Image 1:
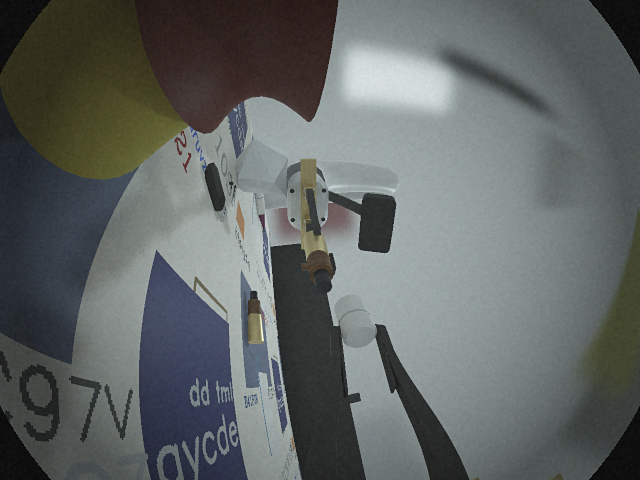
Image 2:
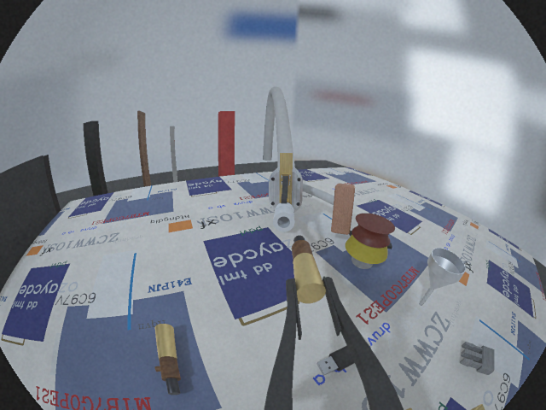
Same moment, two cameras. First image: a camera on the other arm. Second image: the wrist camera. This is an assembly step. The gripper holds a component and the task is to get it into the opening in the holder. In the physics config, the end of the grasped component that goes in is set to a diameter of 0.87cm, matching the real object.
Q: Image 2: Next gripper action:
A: Swing the component's back end 4° to the left, pivoting on its tip. Shift the component 11.6 mm to the left and 14.3 mm toward the viewer. Then slide it straight in.
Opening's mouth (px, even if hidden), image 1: [349, 307]
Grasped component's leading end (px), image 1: [324, 287]
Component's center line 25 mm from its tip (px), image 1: [318, 262]
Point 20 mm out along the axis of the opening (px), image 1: [341, 287]
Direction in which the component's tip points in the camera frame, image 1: [0.11, 0.42, -0.90]
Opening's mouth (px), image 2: [283, 222]
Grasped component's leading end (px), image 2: [299, 239]
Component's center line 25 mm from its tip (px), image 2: [303, 258]
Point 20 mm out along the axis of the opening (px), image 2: [282, 235]
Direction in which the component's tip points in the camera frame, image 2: [0.00, -0.35, 0.94]
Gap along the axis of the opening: 2.4 mm
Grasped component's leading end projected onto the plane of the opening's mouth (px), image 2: [298, 238]
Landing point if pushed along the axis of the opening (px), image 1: [324, 289]
